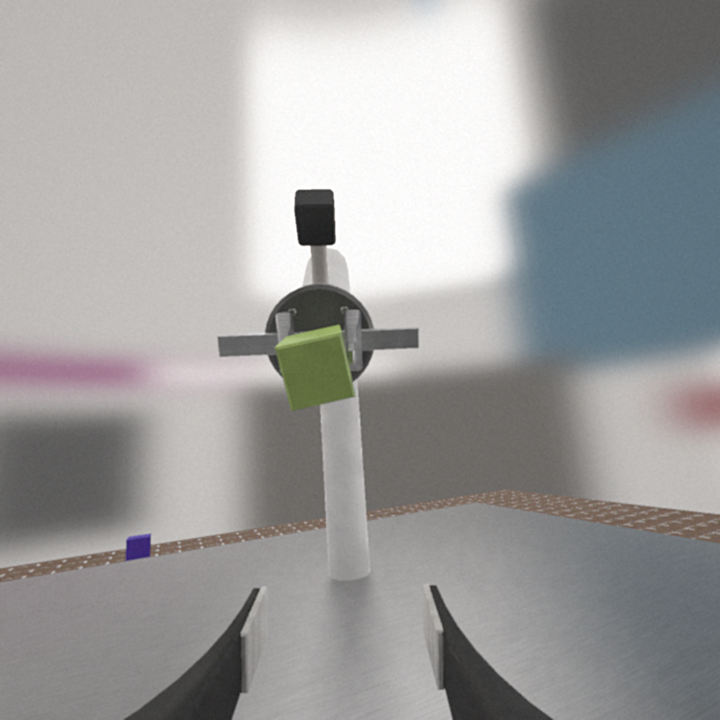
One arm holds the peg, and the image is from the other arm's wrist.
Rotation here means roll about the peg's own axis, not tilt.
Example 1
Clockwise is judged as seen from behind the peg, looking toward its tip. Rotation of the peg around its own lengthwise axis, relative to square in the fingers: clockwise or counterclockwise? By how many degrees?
Clockwise, 10°
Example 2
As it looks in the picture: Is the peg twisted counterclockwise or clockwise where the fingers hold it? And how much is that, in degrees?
Counterclockwise, 10°
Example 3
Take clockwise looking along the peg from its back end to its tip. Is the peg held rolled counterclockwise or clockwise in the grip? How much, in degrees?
Clockwise, 10°
